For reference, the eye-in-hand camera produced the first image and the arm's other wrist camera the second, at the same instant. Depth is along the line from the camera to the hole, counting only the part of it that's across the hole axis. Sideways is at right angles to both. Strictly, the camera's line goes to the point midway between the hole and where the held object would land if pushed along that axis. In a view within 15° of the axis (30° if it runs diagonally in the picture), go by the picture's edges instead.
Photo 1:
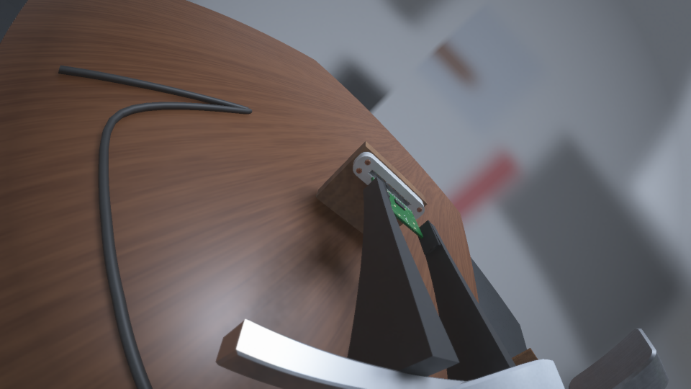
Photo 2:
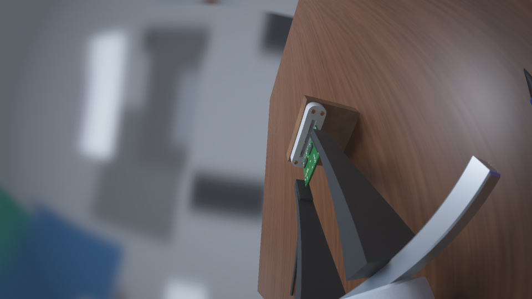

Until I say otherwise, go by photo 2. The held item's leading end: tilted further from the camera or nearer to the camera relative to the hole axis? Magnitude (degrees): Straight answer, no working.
further, 3.0°

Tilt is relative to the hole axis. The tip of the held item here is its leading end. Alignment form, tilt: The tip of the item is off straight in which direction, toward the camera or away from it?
The tip is off straight by 3.0° away from the camera.

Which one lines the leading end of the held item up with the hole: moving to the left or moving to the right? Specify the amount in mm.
0 mm

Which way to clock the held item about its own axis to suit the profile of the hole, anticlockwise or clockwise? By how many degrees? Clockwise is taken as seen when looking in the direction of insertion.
clockwise, 0.9°
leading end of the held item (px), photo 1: (391, 194)
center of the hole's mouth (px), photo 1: (390, 189)
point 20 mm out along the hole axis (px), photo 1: (393, 204)
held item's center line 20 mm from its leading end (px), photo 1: (397, 208)
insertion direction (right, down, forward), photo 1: [0.07, -0.49, 0.87]
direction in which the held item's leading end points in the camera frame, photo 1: [0.01, -0.42, 0.91]
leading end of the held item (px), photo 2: (309, 144)
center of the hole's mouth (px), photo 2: (307, 140)
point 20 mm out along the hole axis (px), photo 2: (312, 152)
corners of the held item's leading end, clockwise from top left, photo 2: (314, 124), (316, 125), (304, 161), (302, 161)
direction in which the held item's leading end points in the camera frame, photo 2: [0.07, -0.54, 0.84]
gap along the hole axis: 7 mm
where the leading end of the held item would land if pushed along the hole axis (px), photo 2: (307, 139)
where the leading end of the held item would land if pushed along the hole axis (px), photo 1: (390, 189)
